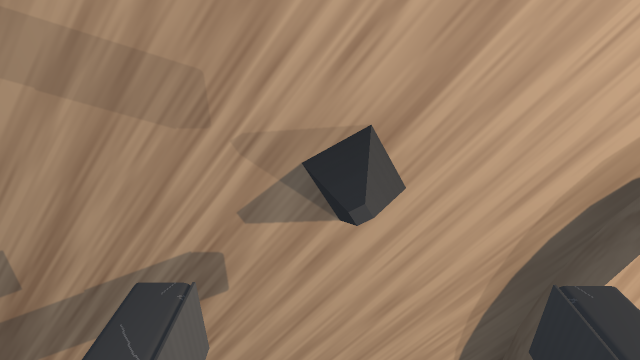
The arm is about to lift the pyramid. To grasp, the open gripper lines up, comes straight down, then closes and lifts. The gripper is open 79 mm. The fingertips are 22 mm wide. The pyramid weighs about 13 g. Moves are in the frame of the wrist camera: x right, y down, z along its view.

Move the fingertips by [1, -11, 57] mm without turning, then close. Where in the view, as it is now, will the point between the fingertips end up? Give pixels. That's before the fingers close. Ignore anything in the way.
[352, 233]

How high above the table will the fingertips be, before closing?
18 mm

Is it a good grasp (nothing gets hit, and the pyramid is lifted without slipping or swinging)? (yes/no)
no

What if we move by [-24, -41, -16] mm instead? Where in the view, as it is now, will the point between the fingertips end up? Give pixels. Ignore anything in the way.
[252, 133]
